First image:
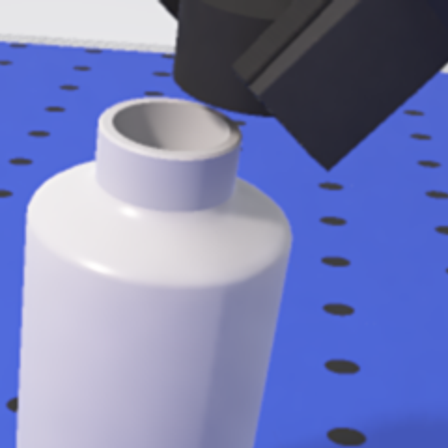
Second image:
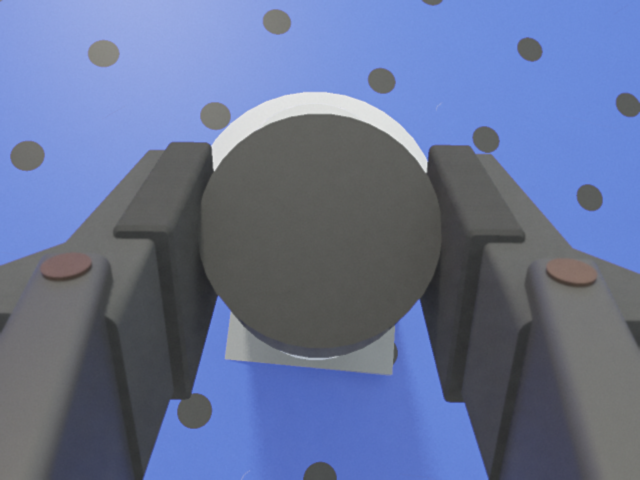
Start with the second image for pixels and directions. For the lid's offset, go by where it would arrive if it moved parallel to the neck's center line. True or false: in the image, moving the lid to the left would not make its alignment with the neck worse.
True
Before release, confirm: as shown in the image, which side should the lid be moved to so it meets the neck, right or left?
Left
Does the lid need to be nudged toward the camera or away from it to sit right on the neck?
Away from it
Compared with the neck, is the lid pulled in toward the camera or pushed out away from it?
Pulled in
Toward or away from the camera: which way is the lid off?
Toward the camera
